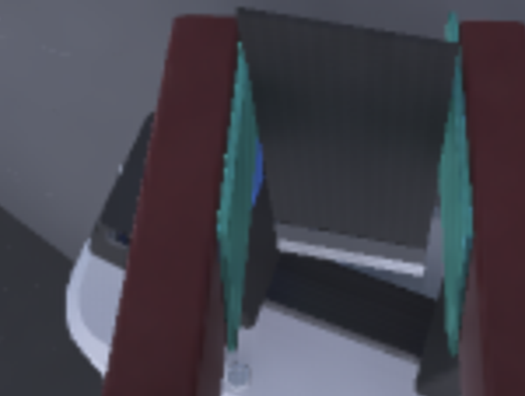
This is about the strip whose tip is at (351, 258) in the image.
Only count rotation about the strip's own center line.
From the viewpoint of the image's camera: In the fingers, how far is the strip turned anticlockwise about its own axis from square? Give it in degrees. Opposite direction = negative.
-9

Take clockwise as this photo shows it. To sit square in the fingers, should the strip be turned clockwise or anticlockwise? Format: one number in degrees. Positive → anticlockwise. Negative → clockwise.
9

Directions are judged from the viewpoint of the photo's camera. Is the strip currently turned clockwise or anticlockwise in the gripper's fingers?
clockwise

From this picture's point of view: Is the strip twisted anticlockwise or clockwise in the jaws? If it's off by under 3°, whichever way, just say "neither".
clockwise
